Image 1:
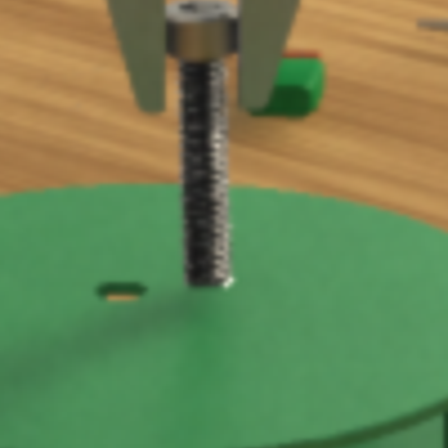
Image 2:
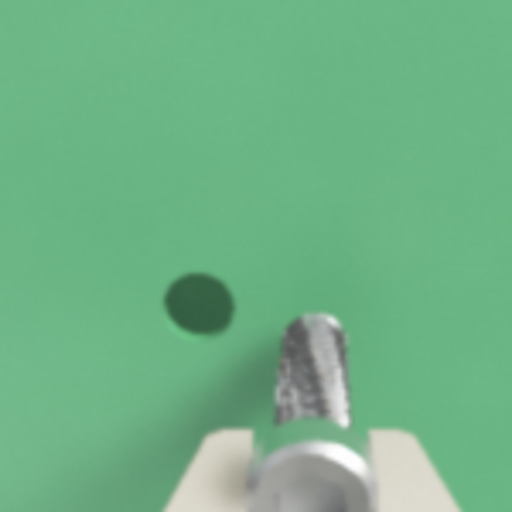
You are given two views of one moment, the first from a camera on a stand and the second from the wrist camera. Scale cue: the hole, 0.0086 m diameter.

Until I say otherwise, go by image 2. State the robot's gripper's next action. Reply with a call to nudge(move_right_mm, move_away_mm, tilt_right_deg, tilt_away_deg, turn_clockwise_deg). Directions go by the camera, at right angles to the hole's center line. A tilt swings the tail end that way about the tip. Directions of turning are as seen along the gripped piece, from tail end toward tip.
nudge(-14.0, -2.4, 1, 0, 0)
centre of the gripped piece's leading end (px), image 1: (207, 282)
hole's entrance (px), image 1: (120, 290)
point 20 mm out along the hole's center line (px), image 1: (117, 172)
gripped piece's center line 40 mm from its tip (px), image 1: (200, 41)
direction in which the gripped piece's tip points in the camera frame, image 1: [0.03, 0.94, 0.33]
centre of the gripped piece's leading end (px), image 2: (313, 343)
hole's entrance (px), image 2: (198, 307)
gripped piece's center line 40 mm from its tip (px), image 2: (312, 482)
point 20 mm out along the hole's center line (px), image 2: (186, 365)
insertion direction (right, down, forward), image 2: [0.01, -0.39, 0.92]
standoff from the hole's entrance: 2 mm
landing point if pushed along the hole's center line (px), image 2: (313, 337)
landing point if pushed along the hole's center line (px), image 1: (207, 295)
